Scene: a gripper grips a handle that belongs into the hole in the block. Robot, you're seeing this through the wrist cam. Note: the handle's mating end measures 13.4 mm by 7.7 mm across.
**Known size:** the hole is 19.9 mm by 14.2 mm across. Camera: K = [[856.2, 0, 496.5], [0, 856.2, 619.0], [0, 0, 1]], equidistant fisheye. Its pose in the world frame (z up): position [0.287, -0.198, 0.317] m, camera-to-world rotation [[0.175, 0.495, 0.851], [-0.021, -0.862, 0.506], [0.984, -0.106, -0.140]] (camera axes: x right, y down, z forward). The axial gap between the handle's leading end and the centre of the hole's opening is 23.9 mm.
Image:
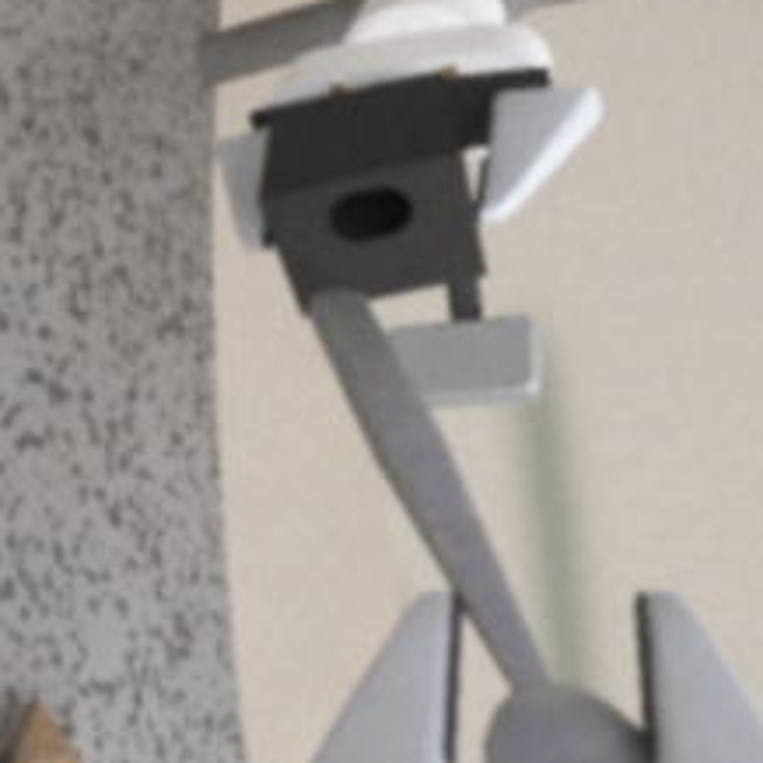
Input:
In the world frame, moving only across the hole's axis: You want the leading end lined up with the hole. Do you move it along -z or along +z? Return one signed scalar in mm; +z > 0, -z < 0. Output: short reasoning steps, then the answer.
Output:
Move right ≈ 8.8 mm, along [0.27, 0.11, 0.96]
Move farther from the camera ≈ -6.8 mm, along [0.96, -0.03, -0.26]
z: 8.8 × 0.96 + -6.8 × -0.26 = 10.2 mm
So: 10.2
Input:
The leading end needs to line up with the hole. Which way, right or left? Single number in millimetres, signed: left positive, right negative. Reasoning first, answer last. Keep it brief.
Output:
Leading end at x=332, y=298, hole at x=370, y=215
Gap along the axis ≈ 23.9 mm
Pushed straight in, it lands at x=333, y=240
Its miss has a component of 37.7 px left
Scale that way ≈ 4.28 px/mm
Offset = 37.7 / 4.28 = 8.8 mm
So: -8.8
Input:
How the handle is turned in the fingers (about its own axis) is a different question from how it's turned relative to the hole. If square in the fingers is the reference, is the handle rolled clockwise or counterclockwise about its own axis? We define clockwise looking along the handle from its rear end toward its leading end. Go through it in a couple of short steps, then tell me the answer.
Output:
Across its leading end, its midline runs from x=315, y=300 to x=350, y=297
Square in the fingers, that would run from x=315, y=304 to x=350, y=293
So it's rolled about 16° clockwise
So: clockwise
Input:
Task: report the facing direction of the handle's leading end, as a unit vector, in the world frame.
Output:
[-0.01, 0.93, -0.38]
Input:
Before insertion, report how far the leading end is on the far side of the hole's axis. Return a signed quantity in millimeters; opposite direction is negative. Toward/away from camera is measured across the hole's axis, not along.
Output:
6.8
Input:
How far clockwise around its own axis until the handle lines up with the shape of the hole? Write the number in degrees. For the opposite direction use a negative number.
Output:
-22
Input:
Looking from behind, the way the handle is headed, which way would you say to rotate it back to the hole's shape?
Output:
Counterclockwise.
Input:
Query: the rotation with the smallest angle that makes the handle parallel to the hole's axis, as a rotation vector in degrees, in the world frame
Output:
[15, 0, -1]
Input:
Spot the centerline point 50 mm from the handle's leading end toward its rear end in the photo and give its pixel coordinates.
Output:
x=407, y=444
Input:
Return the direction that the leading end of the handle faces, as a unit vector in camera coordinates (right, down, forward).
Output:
[-0.39, -0.76, 0.51]
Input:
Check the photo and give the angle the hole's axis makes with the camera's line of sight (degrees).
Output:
31 degrees
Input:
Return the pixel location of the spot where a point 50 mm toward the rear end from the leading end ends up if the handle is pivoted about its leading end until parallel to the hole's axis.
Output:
x=334, y=467
